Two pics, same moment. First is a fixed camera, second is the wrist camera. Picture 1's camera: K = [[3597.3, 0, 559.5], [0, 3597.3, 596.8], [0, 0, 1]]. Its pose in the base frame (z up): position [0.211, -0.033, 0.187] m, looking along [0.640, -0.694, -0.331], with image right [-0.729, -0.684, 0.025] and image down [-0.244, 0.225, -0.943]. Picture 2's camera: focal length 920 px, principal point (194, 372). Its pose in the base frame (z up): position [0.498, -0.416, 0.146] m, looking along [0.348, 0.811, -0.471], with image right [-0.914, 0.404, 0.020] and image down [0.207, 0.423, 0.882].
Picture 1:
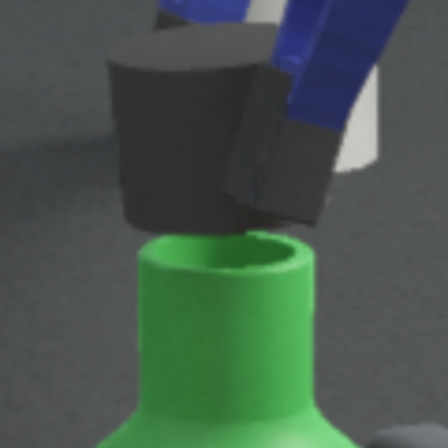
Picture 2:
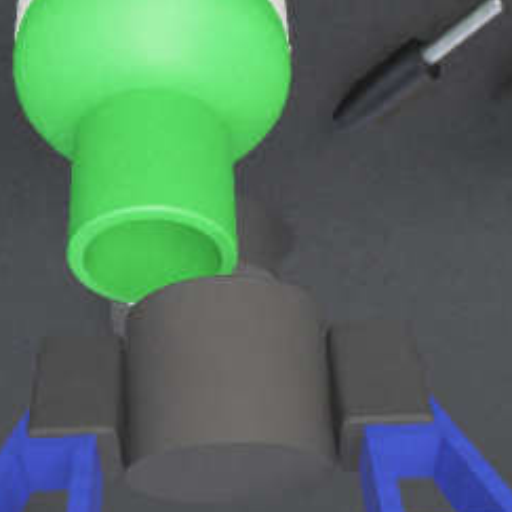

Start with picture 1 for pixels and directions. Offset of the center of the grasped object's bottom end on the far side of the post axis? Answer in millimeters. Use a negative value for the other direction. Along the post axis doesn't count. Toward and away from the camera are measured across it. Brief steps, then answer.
Picture 1: leading end at (227, 209), post at (225, 251)
Picture 2: leading end at (224, 321), post at (152, 261)
Let g be the gap along the axis, d the offset away from picture 1's camera, and s the offset to the right in picture 1
s ≈ 0.2 mm
In picture 1 it looks 5.1 mm out along the axis: 0.97 g + 0.24 d = 5.1
In picture 2 it looks 9.2 mm across the axis (right is positive): -0.96 d + 0.27 s = 9.2
Solving: g = 7.6 mm, d = -9.5 mm
So: -9.5

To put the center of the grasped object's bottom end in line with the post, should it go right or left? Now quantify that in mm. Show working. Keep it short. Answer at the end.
Leading end at (227, 209), post at (225, 251)
Gap along the axis ≈ 7.5 mm
Pushed straight on, it lands at (227, 269)
Its miss has a component of 2.0 px right
Scale that way ≈ 8.07 px/mm
Offset = 2.0 / 8.07 = 0.2 mm
So: left, 0.2 mm

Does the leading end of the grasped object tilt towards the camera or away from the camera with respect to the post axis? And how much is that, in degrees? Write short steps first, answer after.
If it were straight, the grasped object would be seen about 77° from end-on
It's seen about 75° from end-on
Its tail end leans 77 - 75 = 2° towards the camera, so its leading end points away from the camera
So: away, 2 deg

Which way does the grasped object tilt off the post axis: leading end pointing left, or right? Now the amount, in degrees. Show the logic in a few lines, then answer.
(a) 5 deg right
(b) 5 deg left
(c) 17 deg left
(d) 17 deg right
Leading end at (227, 209)
20 mm back along its center line: (211, 48)
If it were straight, that would be at (226, 47)
The difference has a component of 14.9 px left
At about 8.33 px/mm, that's 14.9 / 8.33 = 1.8 mm
Its tail end leans asin(1.8 / 20) = 5° that way, so its leading end points right
So: a
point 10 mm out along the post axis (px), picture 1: (225, 172)
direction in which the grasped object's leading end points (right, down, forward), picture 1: [0.06, 0.93, 0.36]
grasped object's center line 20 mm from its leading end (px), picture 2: (229, 472)
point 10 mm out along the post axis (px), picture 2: (152, 328)
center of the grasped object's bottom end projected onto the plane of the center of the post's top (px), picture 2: (222, 272)

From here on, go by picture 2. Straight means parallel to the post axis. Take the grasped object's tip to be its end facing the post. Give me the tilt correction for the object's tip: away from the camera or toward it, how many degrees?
Away from the camera, 5°

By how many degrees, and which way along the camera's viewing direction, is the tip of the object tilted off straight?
5° toward the camera
